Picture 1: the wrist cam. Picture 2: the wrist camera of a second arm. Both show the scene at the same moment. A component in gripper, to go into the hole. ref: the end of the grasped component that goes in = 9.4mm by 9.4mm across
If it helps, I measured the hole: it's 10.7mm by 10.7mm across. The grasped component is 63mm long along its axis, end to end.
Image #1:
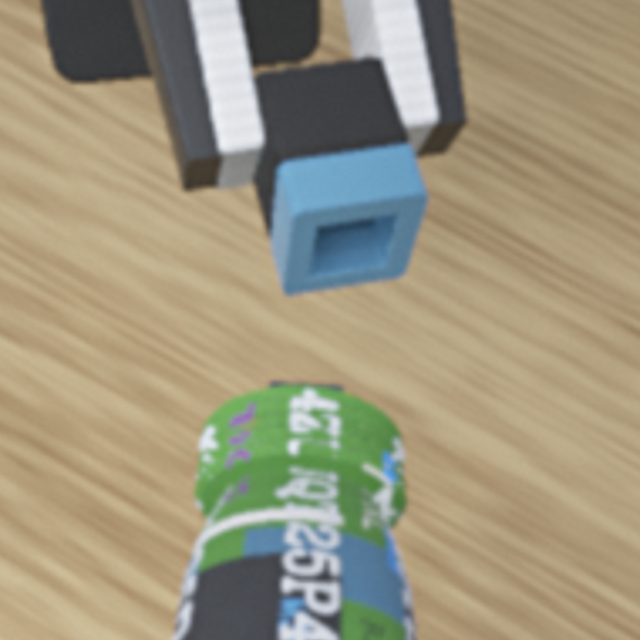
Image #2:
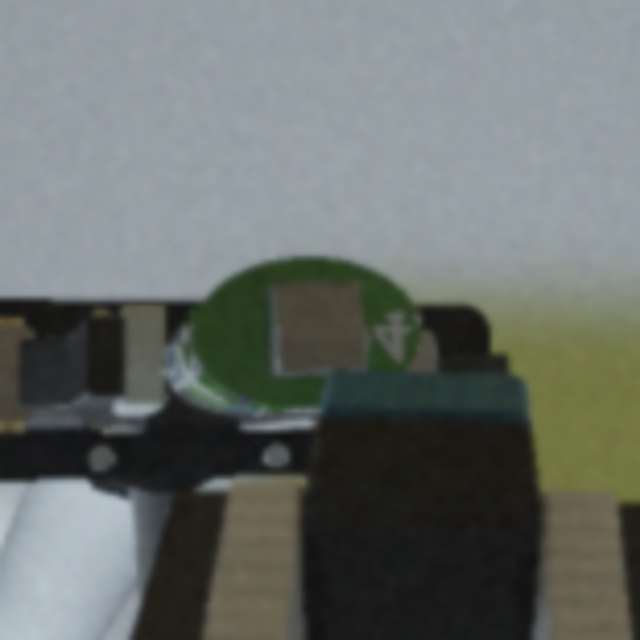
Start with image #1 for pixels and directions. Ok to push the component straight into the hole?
No. Swing the component's rear end 8.2° to the right and 31.0° away from the viewer, pivoting on its tip. Shift the component 12.0 mm to the right and 1.8 mm toward the viewer. Then slide it straight in.

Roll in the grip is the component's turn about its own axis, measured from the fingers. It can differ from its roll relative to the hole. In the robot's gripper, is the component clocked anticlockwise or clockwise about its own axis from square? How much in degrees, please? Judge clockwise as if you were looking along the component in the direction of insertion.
clockwise, 2.8°
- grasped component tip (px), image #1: [303, 412]
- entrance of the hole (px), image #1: [352, 247]
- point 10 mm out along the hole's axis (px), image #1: [371, 311]
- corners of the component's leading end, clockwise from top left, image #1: [270, 380], [341, 385], [334, 443], [267, 438]
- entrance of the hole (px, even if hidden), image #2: [424, 462]
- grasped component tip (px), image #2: [320, 326]
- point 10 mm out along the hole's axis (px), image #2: [426, 414]
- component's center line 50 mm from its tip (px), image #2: [250, 362]
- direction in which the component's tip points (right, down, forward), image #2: [0.26, -0.05, -0.97]
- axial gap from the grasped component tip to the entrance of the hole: 20.1 mm
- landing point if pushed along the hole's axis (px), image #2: [301, 410]
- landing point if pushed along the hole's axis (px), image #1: [268, 282]

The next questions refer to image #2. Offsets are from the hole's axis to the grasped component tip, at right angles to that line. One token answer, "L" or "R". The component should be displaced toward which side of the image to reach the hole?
R

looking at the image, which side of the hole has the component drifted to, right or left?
left

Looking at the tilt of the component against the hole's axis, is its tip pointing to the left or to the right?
right

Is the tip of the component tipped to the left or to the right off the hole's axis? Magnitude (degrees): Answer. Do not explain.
right, 12.7°
